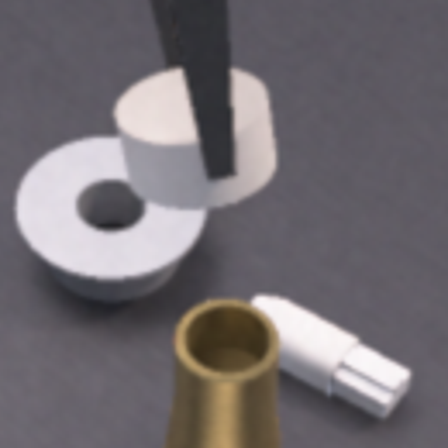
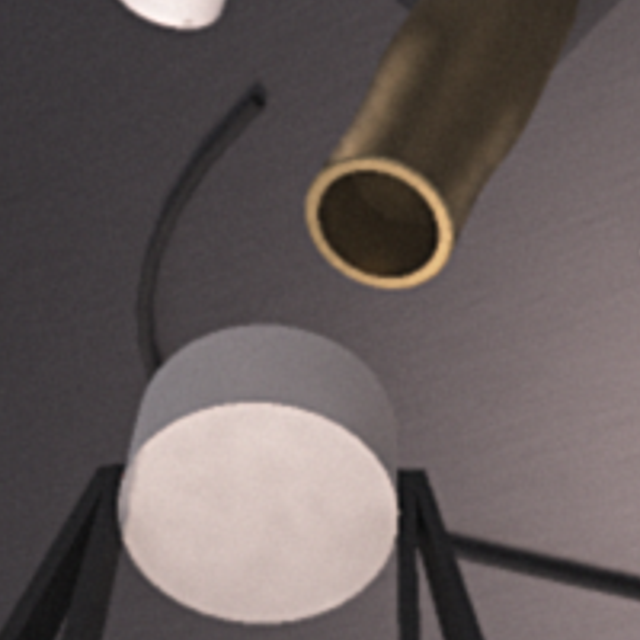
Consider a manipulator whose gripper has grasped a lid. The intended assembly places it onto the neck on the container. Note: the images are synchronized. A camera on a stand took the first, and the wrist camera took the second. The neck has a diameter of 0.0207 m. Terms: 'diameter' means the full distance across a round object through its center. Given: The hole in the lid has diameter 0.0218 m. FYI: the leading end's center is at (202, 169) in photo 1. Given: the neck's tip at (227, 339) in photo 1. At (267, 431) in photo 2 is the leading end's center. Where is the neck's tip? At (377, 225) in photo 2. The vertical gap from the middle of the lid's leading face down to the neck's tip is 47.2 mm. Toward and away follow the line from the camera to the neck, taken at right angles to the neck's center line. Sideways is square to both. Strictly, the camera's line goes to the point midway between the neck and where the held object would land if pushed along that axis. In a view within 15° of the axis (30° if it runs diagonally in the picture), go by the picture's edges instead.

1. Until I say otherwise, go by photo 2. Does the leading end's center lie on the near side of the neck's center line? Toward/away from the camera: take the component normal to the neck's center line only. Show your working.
Photo 2: leading end at (267, 431), neck at (377, 225)
Photo 1: leading end at (202, 169), neck at (227, 339)
Let g be the gap along the axis, d the offset away from photo 2's camera, and s the offset to the right in photo 2
s ≈ 0.7 mm
In photo 2 it looks 24.0 mm out along the axis: 0.61 g + 0.8 d = 24.0
In photo 1 it looks -5.7 mm across the axis (right is positive): 0.99 d + 0.15 s = -5.7
Solving: g = 47.0 mm, d = -5.9 mm
=> yes
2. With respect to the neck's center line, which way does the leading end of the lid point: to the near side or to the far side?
far side
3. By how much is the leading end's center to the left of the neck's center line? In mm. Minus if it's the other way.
-0.7
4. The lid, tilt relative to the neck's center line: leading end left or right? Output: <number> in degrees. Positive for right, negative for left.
-14
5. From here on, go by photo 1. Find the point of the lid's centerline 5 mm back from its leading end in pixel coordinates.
(198, 145)
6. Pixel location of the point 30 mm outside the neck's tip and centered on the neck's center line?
(231, 240)
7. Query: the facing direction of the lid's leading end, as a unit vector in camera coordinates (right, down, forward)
[0.05, 0.78, 0.62]
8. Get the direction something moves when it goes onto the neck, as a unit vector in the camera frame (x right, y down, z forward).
[-0.13, 0.59, 0.80]
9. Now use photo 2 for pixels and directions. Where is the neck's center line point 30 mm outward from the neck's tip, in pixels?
(299, 363)
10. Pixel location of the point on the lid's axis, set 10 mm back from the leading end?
(260, 494)
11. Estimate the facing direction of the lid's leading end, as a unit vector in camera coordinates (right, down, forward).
[0.00, -0.46, 0.89]
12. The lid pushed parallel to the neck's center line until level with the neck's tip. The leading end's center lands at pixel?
(400, 196)
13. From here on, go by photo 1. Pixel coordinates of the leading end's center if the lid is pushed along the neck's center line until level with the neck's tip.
(198, 331)
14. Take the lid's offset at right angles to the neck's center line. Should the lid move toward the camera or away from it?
toward
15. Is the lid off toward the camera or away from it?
away
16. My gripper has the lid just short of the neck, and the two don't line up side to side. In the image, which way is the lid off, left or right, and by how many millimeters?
Left, 5.6 mm
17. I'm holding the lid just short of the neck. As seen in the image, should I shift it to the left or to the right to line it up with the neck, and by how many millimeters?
To the right, 5.6 mm
